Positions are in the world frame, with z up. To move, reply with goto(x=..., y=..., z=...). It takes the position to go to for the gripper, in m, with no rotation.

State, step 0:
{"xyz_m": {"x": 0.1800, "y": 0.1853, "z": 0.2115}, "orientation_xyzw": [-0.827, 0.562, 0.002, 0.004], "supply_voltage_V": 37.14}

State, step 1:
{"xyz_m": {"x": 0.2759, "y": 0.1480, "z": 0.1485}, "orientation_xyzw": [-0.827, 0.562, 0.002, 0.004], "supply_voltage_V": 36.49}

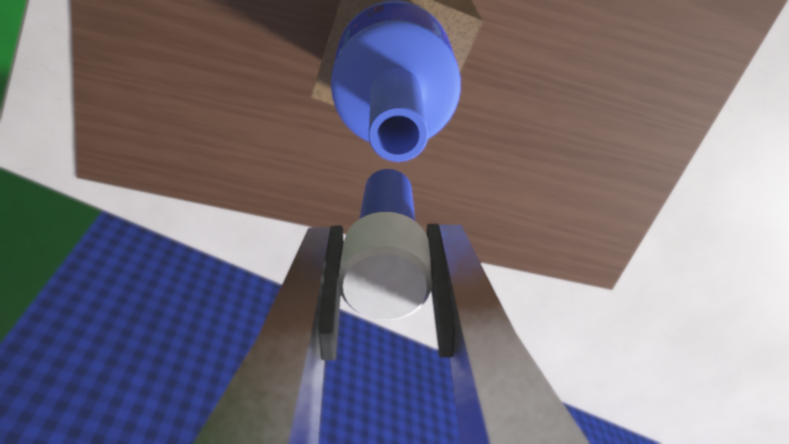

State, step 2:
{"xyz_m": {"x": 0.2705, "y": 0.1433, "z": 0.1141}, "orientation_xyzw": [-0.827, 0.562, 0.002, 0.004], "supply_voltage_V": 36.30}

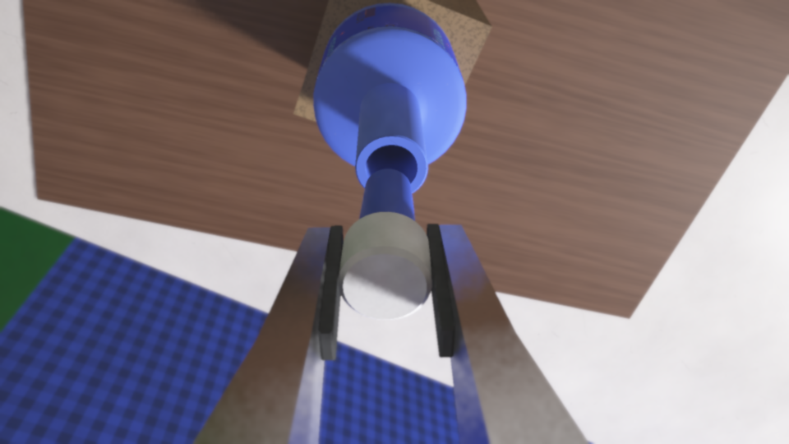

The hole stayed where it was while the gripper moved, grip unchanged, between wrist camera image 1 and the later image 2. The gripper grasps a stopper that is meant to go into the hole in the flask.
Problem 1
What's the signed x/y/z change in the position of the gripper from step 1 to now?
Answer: {"x": -0.0054, "y": -0.0047, "z": -0.0344}

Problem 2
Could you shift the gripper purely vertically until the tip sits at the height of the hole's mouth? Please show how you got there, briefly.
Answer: Now at {"x": 0.2705, "y": 0.1433, "z": 0.1141}
Move by {"x": 0.0000, "y": 0.0000, "z": -0.0107}
x: 0.2705 + 0.0000 = 0.2705
y: 0.1433 + 0.0000 = 0.1433
z: 0.1141 - 0.0107 = 0.1034
Final answer: goto(x=0.2705, y=0.1433, z=0.1034)
